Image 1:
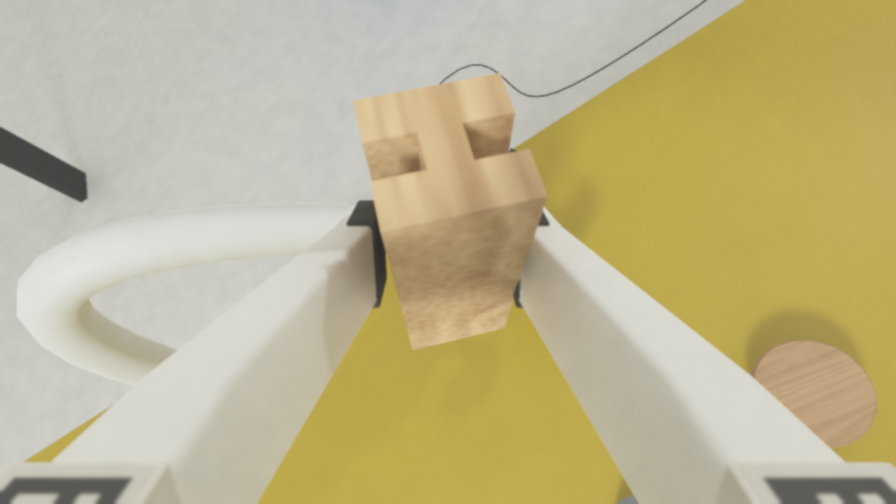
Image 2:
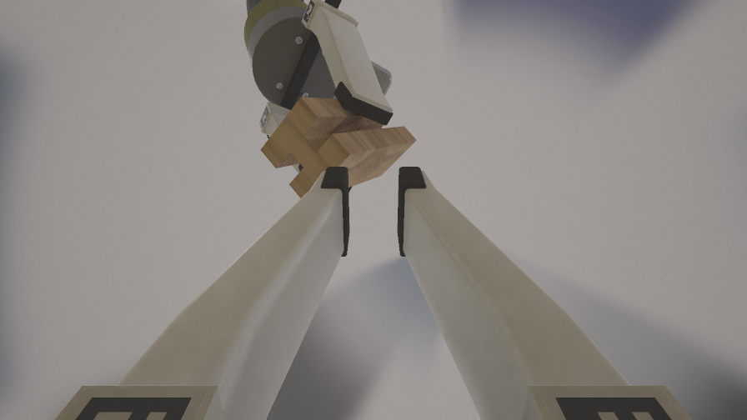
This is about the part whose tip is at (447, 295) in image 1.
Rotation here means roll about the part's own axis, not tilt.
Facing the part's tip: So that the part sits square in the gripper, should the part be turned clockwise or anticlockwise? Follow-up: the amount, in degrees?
anticlockwise, 14°

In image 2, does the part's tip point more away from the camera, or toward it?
toward

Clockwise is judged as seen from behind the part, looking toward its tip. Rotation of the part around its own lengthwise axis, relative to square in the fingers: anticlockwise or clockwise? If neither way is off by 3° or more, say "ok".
anticlockwise

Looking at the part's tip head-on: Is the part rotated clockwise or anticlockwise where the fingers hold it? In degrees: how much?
clockwise, 14°
